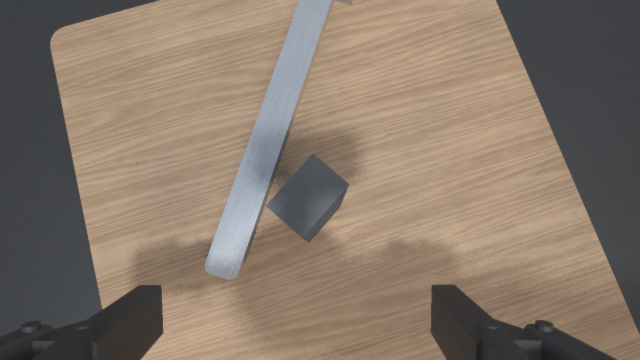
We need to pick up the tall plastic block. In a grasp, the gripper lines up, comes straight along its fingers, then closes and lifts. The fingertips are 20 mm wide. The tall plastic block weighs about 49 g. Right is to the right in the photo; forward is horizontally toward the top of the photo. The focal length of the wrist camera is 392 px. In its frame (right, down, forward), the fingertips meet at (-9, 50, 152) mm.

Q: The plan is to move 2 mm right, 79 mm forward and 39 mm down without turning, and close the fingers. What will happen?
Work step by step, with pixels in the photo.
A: Open fingertips: (207, 140) and (407, 140)
Their height above the table: 54 mm
Way in: clear.
The fingers overlap it by 38 mm from their tips.
They only catch its edge, so the first finger pushes it aside.
Answer: A finger catches its edge, and pushes it aside.

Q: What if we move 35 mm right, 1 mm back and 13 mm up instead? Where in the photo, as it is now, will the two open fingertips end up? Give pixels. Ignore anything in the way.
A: (246, 318) and (540, 318)

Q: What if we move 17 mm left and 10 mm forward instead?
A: (122, 282) and (387, 282)

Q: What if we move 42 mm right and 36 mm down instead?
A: (279, 299) and (498, 299)

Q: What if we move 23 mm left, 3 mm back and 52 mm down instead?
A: (158, 301) and (359, 300)
